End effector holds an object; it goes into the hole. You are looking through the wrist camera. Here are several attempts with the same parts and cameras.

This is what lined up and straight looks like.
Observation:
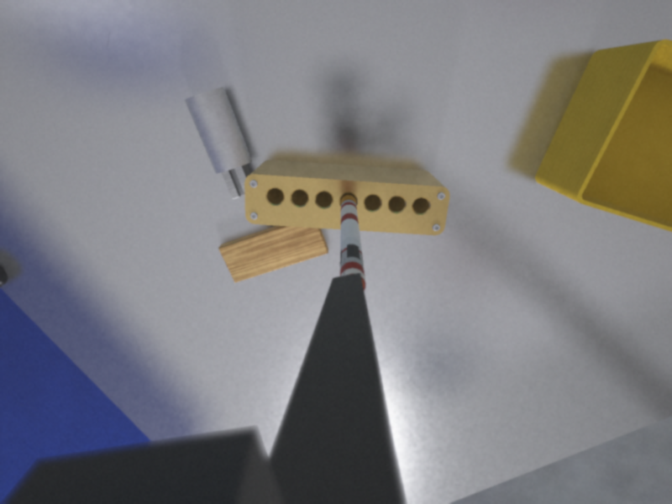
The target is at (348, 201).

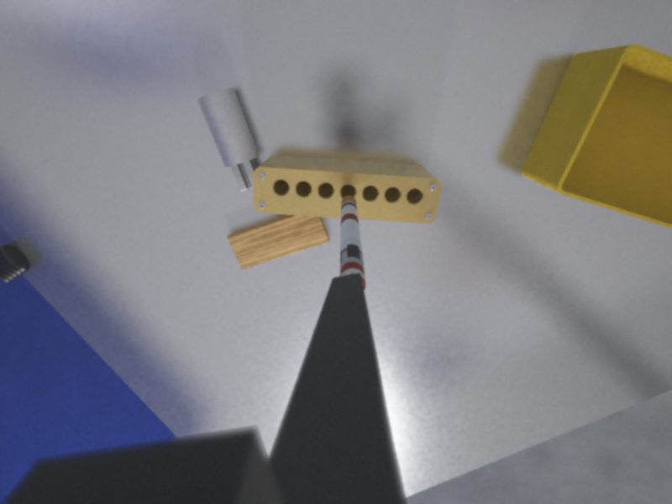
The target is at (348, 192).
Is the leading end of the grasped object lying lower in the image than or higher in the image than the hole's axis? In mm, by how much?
0 mm
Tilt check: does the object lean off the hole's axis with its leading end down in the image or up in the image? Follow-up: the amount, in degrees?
0 deg
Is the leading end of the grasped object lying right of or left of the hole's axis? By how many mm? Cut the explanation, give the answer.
0 mm
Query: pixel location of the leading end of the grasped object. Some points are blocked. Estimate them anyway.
(348, 202)

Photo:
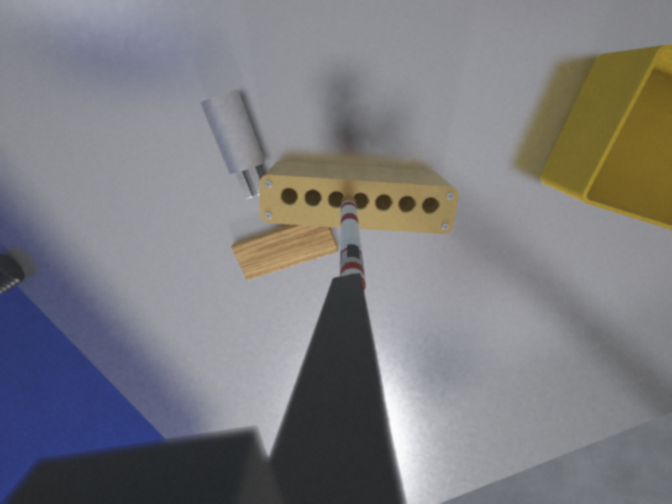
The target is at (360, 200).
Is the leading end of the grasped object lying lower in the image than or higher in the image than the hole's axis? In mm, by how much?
higher, 2 mm
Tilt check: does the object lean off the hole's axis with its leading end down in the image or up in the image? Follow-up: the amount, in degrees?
0 deg
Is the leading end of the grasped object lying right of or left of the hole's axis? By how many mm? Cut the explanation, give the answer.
left, 7 mm
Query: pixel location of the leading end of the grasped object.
(348, 202)
